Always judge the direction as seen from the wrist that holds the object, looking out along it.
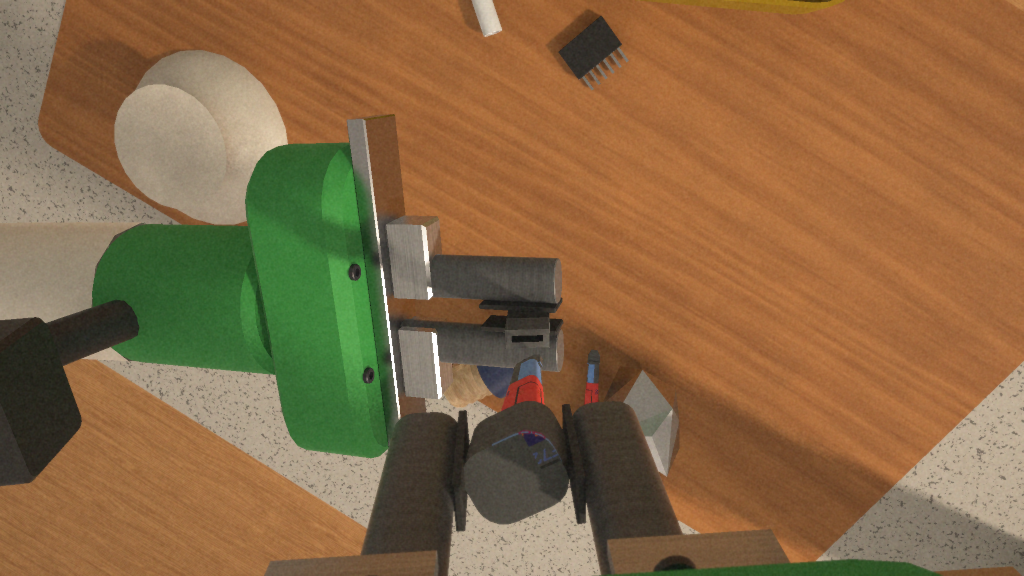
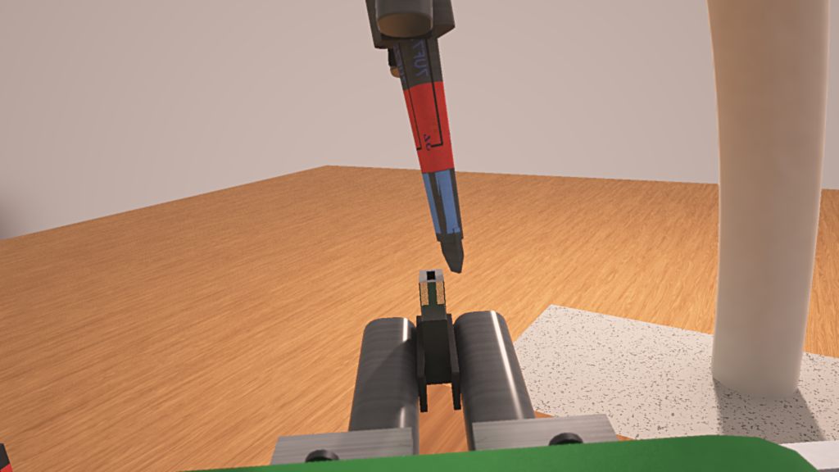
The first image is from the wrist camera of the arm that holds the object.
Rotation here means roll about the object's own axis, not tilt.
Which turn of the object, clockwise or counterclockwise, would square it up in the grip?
clockwise

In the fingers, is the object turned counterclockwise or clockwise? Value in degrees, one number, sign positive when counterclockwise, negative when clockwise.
25
